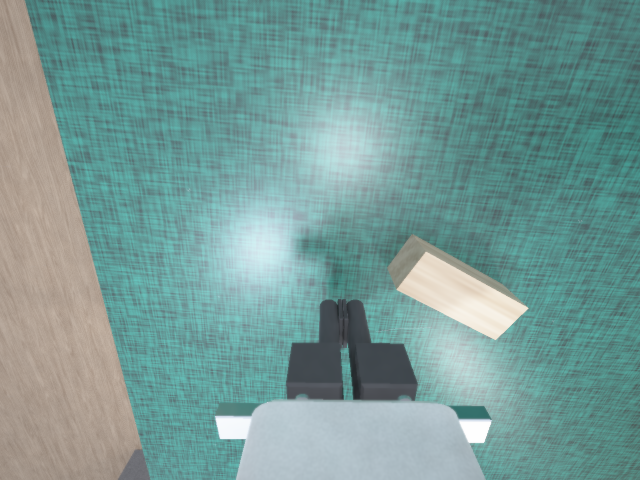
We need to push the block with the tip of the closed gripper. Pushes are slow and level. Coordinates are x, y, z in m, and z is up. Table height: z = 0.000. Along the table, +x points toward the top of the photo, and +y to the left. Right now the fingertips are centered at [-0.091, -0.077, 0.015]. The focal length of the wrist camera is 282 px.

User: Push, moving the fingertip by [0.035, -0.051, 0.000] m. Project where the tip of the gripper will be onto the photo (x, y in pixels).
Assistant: [441, 257]

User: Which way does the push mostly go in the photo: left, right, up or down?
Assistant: right

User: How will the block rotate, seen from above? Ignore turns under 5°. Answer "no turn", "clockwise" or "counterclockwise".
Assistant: clockwise

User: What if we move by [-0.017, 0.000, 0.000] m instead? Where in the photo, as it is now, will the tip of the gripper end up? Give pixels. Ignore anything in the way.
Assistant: [340, 336]

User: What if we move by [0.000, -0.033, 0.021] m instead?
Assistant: [410, 339]
